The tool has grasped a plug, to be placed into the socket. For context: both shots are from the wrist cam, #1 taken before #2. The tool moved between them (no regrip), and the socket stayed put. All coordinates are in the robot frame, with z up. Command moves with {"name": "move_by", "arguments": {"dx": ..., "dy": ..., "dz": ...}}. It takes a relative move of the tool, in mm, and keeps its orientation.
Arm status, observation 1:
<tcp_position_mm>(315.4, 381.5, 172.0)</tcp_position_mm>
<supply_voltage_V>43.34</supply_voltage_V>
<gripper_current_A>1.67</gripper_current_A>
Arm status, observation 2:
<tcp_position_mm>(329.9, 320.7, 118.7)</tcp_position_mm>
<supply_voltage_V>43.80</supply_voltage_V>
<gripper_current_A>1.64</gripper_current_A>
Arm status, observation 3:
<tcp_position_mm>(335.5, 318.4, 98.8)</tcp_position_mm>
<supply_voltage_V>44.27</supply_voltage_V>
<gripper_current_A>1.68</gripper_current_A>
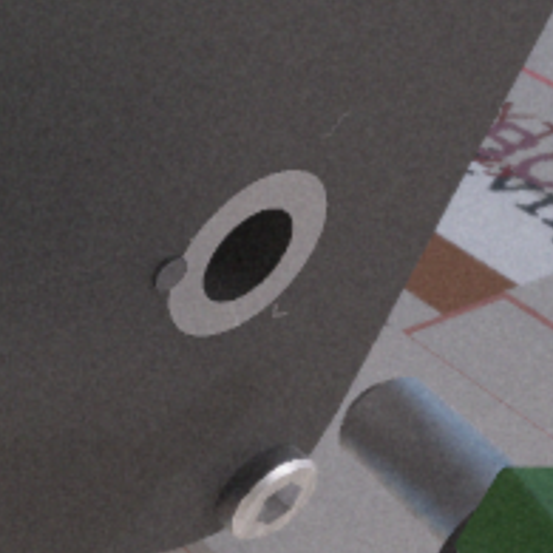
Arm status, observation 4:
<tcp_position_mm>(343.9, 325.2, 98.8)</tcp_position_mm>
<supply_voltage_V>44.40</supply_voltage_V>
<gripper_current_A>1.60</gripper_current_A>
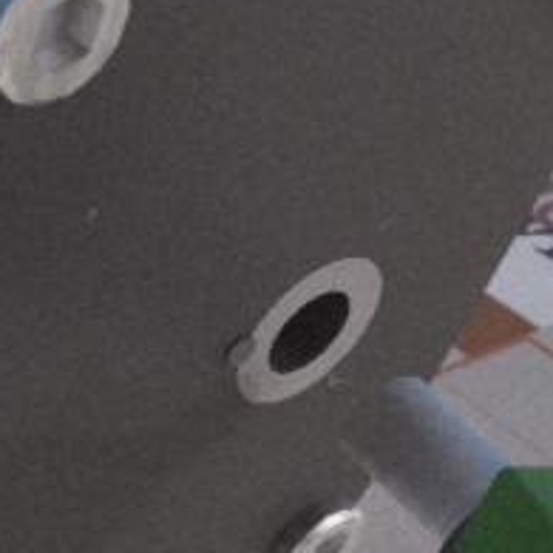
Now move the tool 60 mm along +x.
{"name": "move_by", "arguments": {"dx": 60.0, "dy": 0.0, "dz": 0.0}}

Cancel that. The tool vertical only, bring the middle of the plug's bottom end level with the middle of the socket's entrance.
{"name": "move_by", "arguments": {"dx": 0.0, "dy": 0.0, "dz": -6.3}}
